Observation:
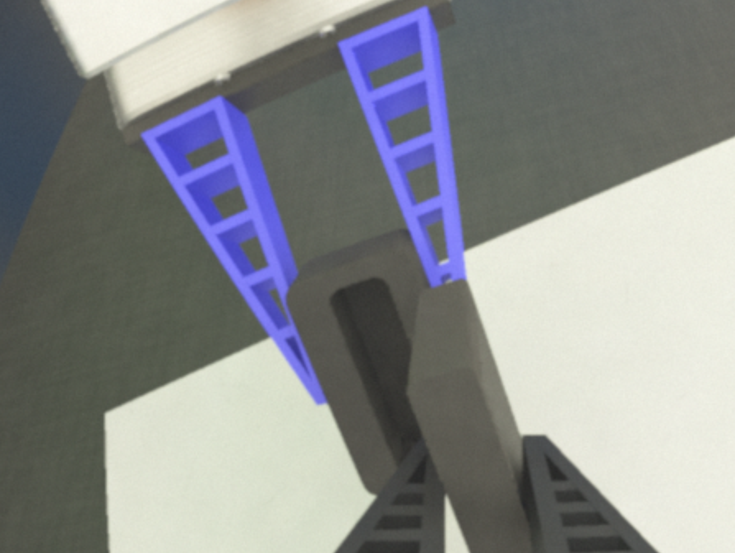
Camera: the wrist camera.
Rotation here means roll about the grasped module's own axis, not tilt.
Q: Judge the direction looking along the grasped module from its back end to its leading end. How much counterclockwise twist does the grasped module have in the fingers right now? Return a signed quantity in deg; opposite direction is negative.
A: 18

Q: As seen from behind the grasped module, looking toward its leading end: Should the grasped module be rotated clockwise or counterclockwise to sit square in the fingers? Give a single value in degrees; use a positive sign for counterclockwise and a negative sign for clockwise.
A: -18

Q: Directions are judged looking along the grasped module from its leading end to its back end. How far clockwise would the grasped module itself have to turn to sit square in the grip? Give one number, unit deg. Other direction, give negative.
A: -18

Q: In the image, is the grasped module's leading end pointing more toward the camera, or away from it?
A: away

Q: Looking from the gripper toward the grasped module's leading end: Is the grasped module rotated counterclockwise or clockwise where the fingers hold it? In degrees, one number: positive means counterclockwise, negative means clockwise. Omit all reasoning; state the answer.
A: 18
